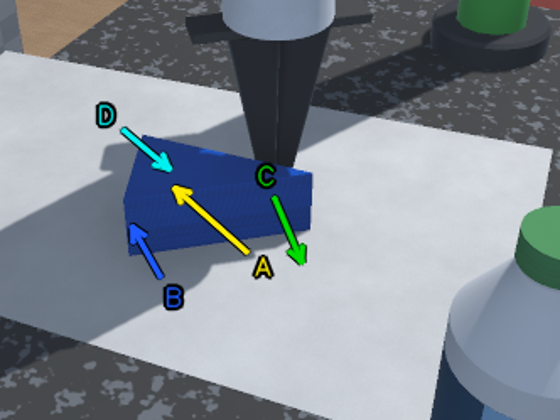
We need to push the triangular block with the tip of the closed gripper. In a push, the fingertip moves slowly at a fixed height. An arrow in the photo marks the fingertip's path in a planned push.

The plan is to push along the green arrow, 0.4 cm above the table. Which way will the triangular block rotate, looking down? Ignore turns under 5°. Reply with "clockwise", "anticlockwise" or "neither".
clockwise

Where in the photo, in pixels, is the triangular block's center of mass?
[193, 196]

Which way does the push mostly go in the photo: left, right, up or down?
down

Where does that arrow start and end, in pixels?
From [274, 198] to [301, 261]
